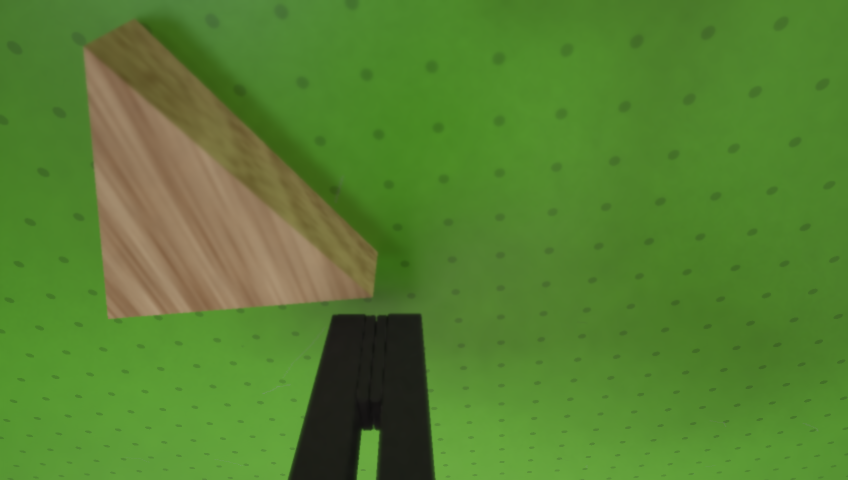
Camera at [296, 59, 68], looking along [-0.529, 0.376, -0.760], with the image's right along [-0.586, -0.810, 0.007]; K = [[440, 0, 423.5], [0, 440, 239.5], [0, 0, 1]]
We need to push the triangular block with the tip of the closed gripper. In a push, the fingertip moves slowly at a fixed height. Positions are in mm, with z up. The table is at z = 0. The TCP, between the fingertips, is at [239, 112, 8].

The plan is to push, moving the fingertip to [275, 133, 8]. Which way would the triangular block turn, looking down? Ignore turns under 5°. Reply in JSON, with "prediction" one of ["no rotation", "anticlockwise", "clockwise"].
{"prediction": "clockwise"}
